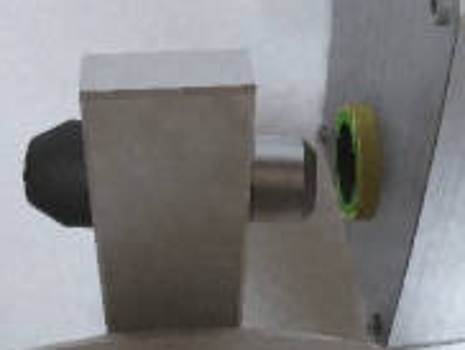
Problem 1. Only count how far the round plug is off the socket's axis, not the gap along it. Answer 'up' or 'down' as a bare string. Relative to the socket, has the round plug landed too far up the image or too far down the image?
down
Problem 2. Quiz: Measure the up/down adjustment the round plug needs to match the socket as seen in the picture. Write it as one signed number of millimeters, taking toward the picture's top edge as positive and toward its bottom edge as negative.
+3 mm
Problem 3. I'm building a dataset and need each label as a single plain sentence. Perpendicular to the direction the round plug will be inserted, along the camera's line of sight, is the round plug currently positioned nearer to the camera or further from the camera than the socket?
It is positioned nearer to the camera.
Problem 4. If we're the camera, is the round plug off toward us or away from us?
toward us
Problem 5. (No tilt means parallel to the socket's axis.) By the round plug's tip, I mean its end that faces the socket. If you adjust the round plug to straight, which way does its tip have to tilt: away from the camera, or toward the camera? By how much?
Away from the camera, 6 degrees
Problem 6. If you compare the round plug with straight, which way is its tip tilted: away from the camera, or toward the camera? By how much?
Toward the camera, 6 degrees
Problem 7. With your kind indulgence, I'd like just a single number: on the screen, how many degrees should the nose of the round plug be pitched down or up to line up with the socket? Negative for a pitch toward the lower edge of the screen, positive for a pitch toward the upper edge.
+3°
